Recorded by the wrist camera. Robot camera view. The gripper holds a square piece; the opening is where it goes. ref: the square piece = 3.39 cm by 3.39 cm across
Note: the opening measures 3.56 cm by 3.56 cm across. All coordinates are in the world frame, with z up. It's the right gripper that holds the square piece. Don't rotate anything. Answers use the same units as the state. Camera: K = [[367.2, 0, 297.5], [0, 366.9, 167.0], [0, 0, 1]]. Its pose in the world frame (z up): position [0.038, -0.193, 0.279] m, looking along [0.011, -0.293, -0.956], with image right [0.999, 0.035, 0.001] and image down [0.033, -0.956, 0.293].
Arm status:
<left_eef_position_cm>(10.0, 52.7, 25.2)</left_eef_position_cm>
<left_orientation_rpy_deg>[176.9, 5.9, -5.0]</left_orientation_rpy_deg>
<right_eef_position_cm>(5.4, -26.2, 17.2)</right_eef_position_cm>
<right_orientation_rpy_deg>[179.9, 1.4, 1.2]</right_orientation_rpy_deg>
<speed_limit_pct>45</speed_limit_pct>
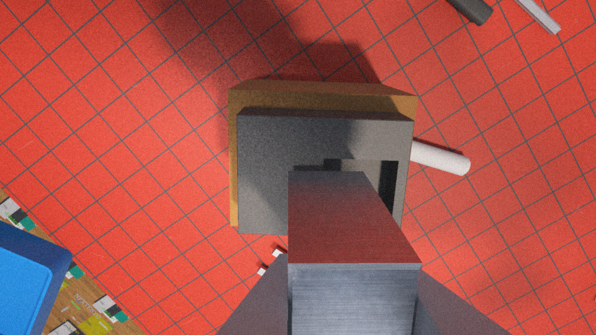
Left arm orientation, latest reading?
[176.9, 5.9, -5.0]

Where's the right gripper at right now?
(5.4, -26.2, 17.2)
